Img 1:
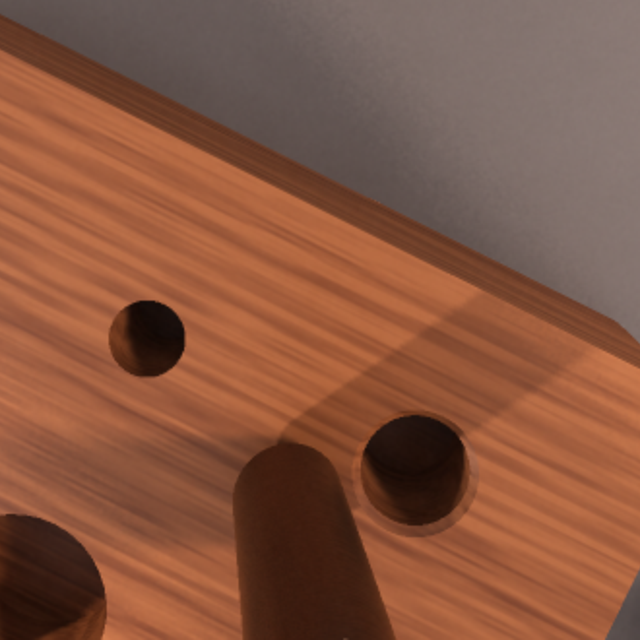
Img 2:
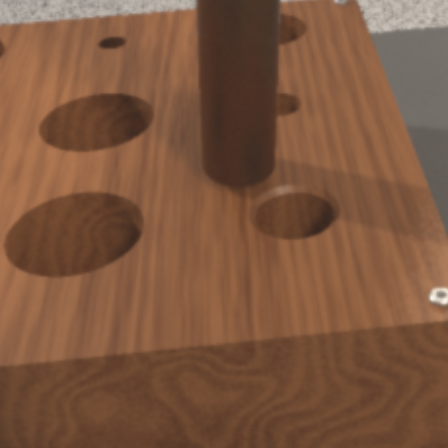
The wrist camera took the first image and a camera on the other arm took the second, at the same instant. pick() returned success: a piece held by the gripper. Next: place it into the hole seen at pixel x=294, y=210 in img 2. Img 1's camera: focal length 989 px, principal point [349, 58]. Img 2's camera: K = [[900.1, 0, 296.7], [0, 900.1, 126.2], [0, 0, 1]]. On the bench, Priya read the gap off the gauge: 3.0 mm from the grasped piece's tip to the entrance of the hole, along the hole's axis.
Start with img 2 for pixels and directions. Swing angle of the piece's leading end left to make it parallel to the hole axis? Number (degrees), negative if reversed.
-5
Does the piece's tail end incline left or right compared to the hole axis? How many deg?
5° right
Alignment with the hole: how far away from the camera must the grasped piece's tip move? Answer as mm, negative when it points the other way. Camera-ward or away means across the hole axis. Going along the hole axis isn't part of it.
-16
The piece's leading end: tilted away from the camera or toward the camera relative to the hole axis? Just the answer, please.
away
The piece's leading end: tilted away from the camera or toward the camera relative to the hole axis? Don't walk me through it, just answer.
away
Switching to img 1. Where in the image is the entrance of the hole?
[415, 473]
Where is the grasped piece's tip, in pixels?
[287, 498]
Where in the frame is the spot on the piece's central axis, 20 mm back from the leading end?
[301, 561]
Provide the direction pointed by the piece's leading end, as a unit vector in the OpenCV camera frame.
[-0.15, 0.02, 0.99]
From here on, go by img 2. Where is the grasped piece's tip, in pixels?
[238, 162]
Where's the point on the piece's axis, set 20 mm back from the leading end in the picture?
[238, 91]
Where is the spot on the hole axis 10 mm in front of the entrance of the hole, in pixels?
[291, 172]
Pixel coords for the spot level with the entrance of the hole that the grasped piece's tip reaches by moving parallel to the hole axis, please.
[239, 173]
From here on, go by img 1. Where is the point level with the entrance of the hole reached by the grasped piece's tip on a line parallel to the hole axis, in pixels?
[289, 490]
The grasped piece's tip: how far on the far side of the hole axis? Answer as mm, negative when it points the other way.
3
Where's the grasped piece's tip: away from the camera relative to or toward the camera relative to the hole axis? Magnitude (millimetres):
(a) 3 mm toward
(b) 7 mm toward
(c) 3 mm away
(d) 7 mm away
c
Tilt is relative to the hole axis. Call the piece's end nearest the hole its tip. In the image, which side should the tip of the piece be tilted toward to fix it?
Right
